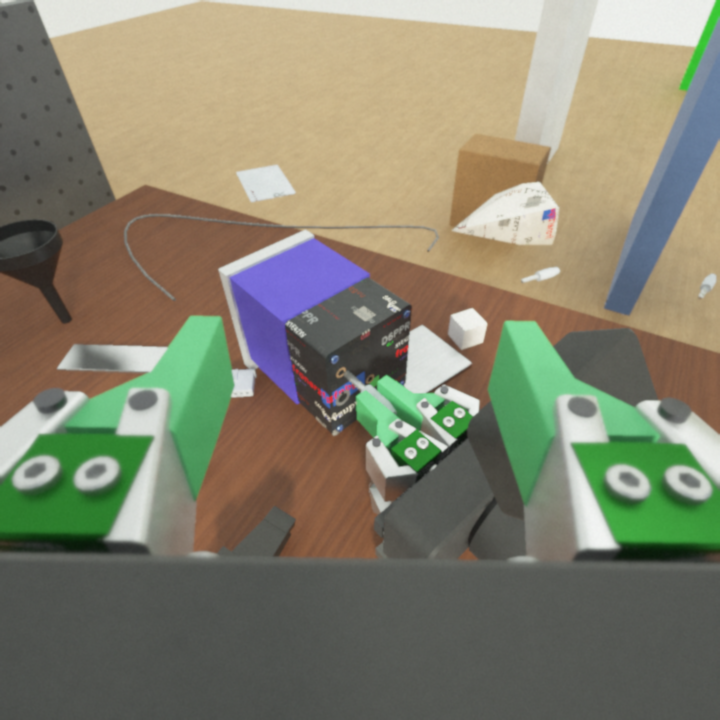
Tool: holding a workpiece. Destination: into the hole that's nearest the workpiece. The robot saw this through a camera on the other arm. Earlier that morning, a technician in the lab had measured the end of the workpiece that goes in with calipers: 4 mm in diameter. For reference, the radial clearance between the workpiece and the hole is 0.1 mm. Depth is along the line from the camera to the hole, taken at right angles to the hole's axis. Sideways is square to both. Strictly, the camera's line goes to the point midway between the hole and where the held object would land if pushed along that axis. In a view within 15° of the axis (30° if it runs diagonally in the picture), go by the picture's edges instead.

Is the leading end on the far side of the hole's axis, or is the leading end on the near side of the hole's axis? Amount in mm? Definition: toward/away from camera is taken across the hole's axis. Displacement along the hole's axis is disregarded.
3 mm to the far side

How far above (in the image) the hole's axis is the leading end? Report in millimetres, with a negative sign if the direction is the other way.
2

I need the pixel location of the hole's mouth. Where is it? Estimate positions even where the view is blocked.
(341, 372)

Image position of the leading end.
(345, 372)

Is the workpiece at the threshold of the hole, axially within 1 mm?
yes

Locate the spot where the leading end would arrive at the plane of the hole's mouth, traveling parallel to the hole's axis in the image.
(345, 372)

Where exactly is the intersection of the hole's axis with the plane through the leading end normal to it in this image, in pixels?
(341, 372)

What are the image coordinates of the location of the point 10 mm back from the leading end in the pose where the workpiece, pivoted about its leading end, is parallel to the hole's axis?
(356, 382)
